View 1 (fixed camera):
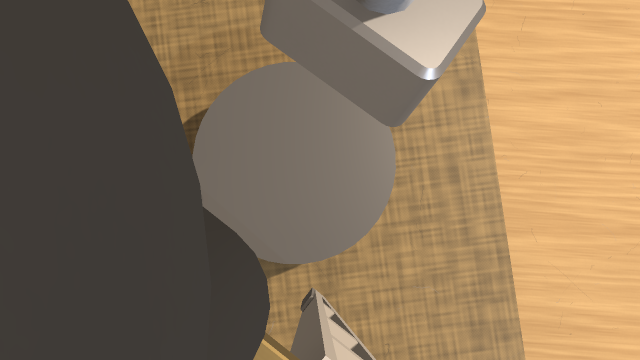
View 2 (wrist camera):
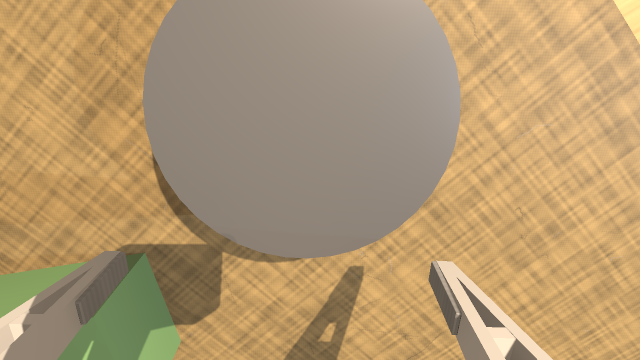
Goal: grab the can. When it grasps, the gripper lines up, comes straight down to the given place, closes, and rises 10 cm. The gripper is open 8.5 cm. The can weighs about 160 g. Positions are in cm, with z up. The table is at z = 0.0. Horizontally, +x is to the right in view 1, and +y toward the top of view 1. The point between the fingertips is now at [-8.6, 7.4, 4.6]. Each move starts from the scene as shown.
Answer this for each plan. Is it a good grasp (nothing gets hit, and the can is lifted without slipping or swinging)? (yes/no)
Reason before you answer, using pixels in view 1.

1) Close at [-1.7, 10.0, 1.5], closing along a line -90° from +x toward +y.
Open fingertips: [384, 73] and [387, 260]
Their height above the table: 1.5 cm
Way in: clear.
The fingers overlap it by 2.0 cm from their tips.
They meet a corner or a slope.
That's too steep for friction to hold.
Answer: no

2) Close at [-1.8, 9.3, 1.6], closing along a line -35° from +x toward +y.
Open fingertips: [307, 129] and [462, 237]
Their height above the table: 1.6 cm
Way in: a finger hits the can at [299, 127].
Answer: no
